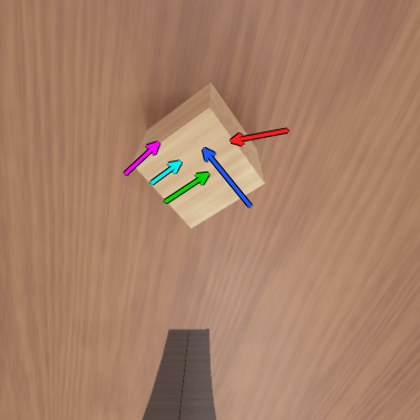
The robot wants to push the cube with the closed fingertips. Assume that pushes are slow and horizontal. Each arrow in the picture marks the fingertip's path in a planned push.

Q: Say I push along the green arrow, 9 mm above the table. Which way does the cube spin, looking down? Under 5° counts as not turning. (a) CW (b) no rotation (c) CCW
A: c
